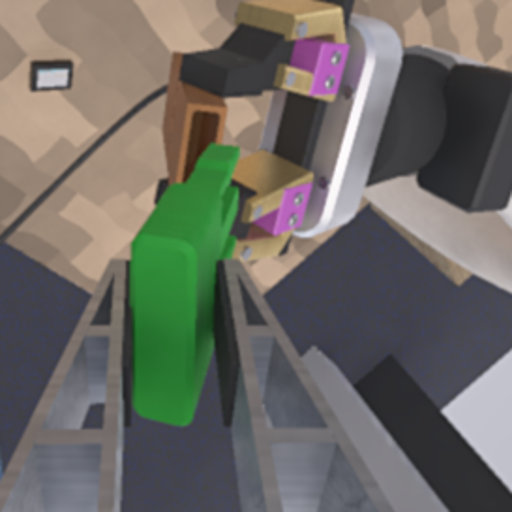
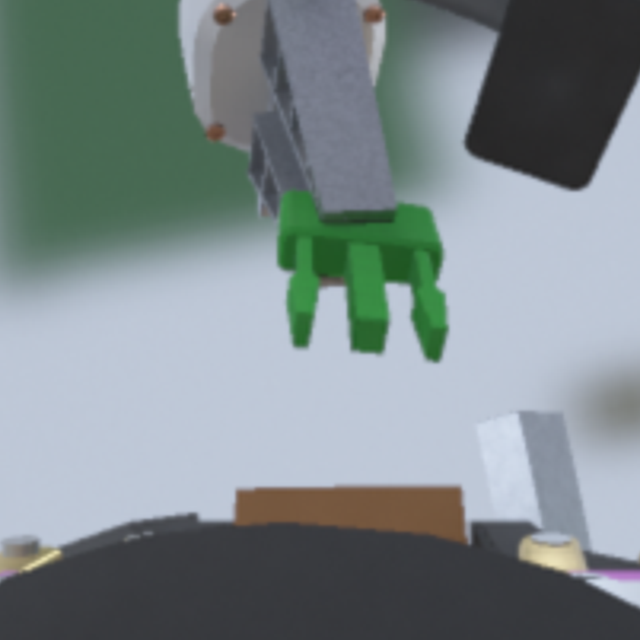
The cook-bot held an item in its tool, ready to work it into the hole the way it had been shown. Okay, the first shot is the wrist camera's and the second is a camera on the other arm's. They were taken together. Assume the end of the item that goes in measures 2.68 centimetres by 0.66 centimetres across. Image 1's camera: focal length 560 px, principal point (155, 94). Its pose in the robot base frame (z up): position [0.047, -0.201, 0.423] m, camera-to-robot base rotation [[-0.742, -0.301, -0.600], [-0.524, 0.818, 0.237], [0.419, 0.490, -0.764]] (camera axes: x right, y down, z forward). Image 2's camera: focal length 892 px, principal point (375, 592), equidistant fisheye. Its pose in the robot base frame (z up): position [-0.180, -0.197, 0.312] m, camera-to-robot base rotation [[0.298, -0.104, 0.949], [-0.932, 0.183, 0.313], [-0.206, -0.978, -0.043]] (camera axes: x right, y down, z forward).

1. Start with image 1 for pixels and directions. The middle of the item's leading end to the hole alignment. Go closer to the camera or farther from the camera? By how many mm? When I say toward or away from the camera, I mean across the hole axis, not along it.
Farther, 4 mm
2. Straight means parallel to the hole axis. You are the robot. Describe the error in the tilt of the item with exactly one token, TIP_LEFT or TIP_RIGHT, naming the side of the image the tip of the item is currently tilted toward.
TIP_RIGHT
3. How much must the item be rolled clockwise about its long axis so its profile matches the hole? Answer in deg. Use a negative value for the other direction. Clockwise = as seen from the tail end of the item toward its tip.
7.3
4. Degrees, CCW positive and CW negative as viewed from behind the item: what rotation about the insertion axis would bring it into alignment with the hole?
-7.3°
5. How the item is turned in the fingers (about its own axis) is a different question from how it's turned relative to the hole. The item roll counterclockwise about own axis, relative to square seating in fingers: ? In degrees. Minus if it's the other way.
0.3
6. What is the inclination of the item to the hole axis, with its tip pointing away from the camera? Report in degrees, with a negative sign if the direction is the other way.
8.1
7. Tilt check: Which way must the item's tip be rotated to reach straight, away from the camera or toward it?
The tip must be rotated 8.1° toward the camera.
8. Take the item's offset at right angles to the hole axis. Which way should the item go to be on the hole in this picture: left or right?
left
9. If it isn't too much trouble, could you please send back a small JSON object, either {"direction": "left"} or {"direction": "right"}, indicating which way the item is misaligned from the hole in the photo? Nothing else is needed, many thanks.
{"direction": "right"}
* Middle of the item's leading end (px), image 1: (223, 195)
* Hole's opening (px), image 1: (199, 159)
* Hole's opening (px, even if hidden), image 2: (347, 505)
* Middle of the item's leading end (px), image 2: (370, 337)
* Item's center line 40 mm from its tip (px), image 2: (357, 234)
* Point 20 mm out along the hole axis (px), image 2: (343, 391)
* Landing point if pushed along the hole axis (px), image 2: (380, 500)
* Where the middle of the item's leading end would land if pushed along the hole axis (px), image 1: (206, 144)
